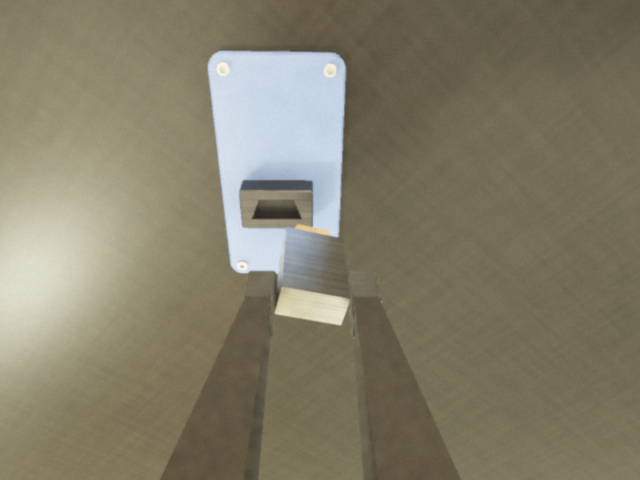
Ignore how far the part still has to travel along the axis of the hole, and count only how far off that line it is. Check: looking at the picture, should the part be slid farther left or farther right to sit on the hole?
Farther left
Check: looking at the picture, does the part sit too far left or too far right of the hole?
Too far right
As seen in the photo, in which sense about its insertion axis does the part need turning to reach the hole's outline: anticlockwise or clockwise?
anticlockwise
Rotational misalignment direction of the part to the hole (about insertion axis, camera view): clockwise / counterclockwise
clockwise
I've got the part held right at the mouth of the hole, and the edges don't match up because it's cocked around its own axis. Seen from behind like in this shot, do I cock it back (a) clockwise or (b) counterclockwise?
b
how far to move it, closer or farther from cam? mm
closer, 1 mm
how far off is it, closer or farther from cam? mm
farther, 1 mm
